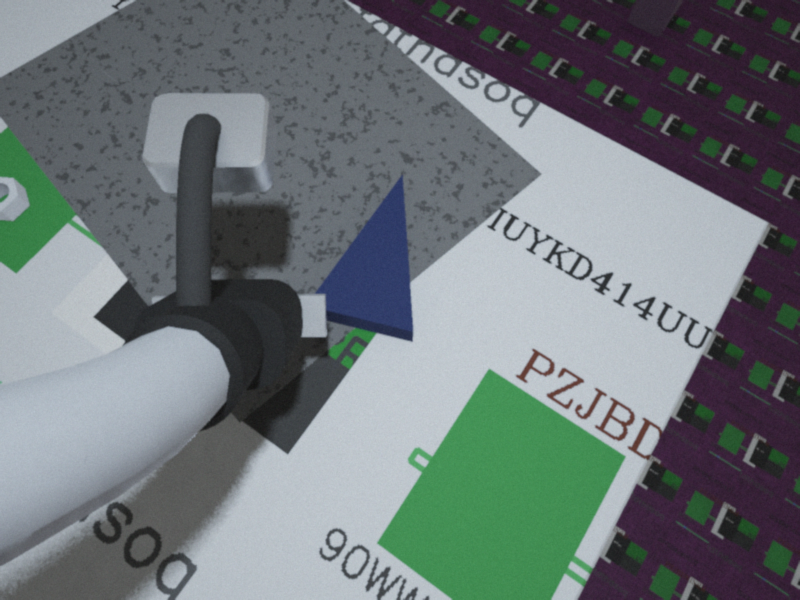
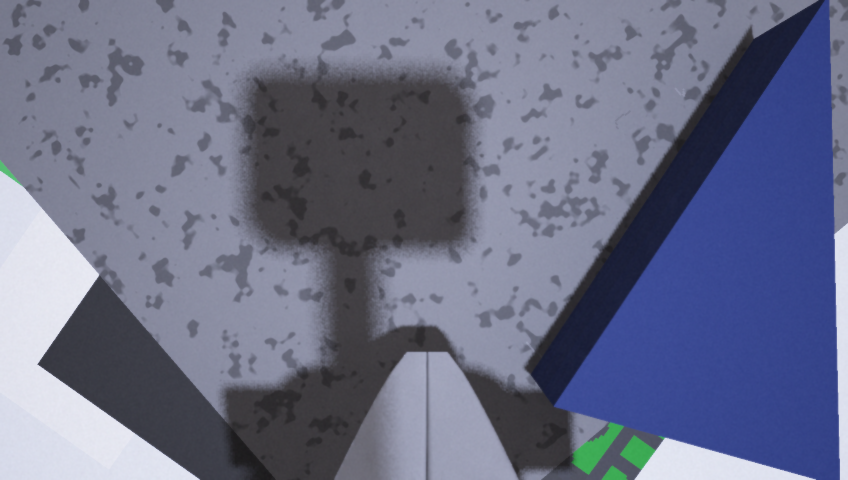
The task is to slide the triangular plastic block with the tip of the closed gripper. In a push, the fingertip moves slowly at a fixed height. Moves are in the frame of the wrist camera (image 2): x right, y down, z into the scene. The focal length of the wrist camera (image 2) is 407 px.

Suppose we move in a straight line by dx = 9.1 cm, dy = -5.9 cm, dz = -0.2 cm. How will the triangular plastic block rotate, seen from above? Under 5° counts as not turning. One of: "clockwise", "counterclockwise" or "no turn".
clockwise

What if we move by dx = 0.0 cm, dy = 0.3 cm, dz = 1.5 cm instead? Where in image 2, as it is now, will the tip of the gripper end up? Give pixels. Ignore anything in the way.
[426, 357]

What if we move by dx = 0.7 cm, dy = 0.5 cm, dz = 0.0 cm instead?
[455, 384]
